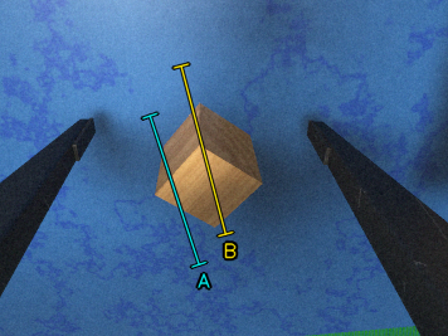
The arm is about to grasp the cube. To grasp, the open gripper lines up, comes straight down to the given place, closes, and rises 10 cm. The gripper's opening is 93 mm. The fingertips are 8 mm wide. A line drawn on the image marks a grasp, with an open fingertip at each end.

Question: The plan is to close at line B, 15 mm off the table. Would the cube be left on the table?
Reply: No.
